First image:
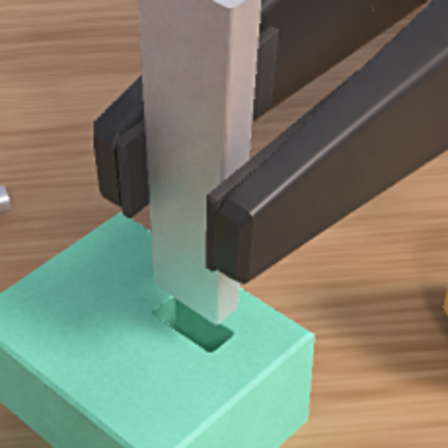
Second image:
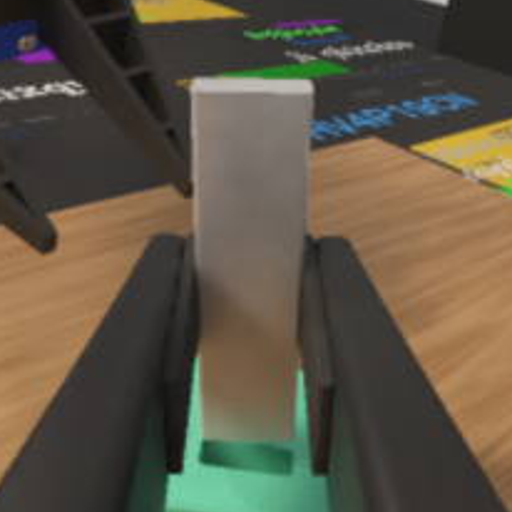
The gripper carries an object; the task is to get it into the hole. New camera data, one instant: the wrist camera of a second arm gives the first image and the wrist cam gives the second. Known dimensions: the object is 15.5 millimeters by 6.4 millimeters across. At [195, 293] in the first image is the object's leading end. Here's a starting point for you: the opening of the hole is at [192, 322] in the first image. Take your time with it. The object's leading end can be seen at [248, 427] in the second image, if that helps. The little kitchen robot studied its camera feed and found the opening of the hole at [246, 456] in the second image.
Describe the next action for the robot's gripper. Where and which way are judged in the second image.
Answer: Swing the object's top 6 deg right, pivoting on its lower end. Roll it 4 deg clockwise, as seen from its top. Shift the object 0.5 mm right and 1.0 mm to the far side. Then push it straight in.
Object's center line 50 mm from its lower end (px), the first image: [197, 28]
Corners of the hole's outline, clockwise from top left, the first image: [150, 312], [175, 293], [235, 332], [210, 353]
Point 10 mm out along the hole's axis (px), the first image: [188, 282]
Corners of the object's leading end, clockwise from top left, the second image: [202, 415], [293, 416], [295, 441], [200, 440]
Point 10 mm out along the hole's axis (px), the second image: [253, 411]
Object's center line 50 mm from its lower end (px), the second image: [251, 137]
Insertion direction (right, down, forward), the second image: [-0.12, 0.85, 0.51]
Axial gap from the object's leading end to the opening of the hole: 7.1 mm
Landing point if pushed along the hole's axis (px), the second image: [243, 459]
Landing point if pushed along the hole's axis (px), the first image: [198, 320]

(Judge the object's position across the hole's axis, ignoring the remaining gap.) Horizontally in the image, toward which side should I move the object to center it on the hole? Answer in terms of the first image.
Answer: The left.

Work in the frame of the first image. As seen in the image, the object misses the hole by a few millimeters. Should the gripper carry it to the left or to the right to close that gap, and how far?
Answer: To the left, 1.1 mm

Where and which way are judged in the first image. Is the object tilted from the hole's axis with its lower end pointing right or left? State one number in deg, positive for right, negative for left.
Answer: -4
